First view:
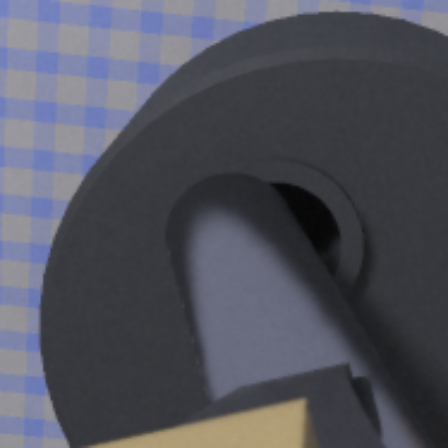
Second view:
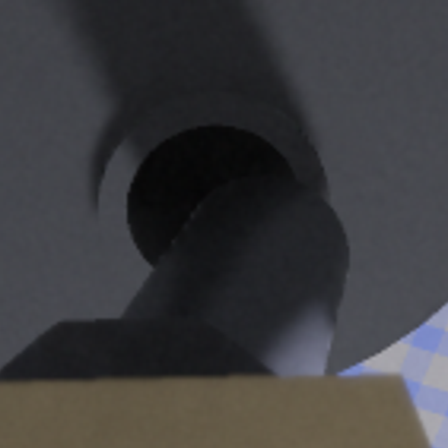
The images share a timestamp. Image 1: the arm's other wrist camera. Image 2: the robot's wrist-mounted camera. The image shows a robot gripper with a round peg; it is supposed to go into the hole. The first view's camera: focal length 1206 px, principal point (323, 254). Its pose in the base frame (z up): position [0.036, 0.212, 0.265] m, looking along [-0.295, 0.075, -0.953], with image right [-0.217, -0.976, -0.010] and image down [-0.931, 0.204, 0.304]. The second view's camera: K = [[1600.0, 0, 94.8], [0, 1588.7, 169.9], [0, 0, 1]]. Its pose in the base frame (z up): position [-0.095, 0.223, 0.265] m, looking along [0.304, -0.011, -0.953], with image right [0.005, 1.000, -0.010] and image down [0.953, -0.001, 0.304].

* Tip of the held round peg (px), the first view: (230, 234)
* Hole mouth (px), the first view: (275, 246)
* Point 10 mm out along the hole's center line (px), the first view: (272, 263)
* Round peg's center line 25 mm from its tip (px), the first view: (252, 287)
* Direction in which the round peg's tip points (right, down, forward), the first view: [-0.21, -0.35, 0.91]
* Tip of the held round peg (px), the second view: (264, 255)
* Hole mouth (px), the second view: (213, 208)
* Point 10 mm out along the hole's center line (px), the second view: (218, 233)
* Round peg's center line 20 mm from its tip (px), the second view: (246, 297)
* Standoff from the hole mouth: 4.6 mm
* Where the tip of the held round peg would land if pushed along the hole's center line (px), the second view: (261, 243)
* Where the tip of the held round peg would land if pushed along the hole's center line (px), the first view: (232, 227)
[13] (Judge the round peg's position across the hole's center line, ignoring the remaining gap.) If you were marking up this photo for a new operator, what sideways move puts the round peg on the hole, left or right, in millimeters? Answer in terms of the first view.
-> Right, 8.2 mm
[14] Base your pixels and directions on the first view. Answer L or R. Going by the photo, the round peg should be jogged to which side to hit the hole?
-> R
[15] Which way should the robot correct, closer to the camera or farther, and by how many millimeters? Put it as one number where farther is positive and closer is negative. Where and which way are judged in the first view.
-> +1.8 mm
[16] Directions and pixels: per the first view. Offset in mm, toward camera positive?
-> 1.8 mm
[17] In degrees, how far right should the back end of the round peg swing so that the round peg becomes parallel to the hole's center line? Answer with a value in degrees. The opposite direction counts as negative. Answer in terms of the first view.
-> -13
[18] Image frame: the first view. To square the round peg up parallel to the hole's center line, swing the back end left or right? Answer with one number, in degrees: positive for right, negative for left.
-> -13
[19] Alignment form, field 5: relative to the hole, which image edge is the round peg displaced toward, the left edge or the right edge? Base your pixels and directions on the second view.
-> Right edge
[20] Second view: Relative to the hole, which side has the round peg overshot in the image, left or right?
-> Right
